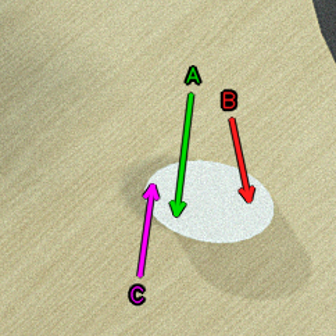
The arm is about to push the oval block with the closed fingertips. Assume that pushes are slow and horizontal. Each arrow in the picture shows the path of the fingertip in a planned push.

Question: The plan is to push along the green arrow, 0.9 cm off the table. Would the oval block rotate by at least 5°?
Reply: Yes.
